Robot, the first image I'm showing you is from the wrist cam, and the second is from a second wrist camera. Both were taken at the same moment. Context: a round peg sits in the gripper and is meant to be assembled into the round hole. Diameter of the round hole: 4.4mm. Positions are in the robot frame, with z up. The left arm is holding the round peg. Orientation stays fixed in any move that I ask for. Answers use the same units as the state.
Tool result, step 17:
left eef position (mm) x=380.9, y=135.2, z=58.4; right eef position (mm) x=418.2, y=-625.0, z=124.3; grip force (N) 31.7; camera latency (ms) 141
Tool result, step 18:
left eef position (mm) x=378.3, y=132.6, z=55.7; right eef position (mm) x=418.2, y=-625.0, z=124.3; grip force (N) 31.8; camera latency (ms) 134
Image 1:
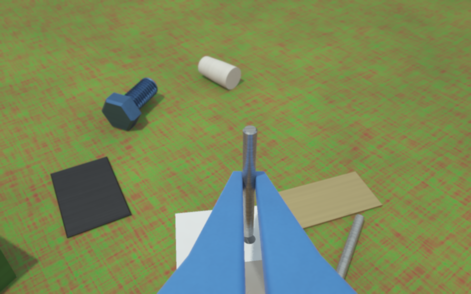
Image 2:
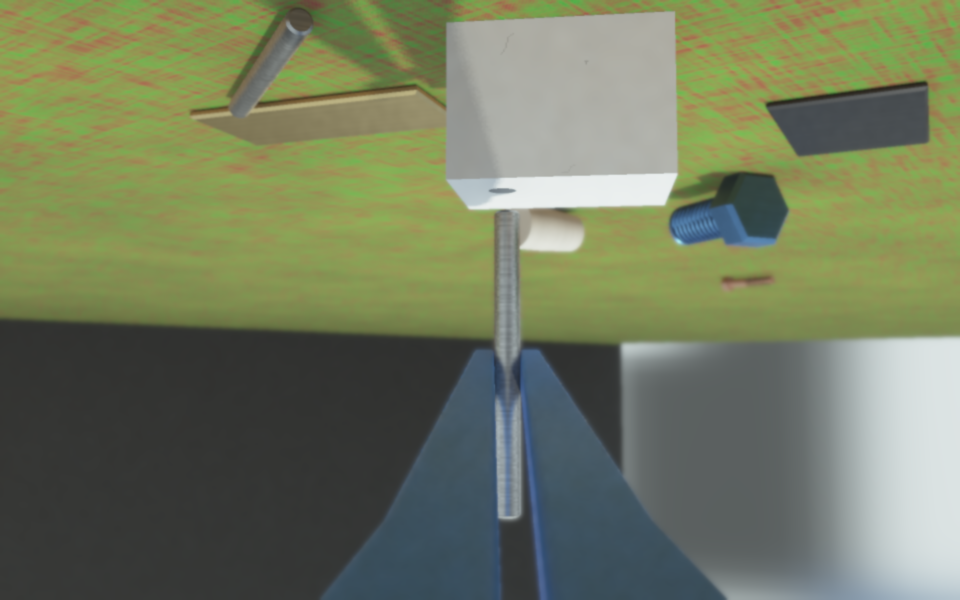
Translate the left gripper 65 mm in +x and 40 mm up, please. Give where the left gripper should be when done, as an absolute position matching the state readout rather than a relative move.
x=443.3, y=132.6, z=95.7
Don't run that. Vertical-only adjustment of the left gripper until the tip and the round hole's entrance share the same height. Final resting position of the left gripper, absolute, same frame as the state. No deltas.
x=378.3, y=132.6, z=52.4
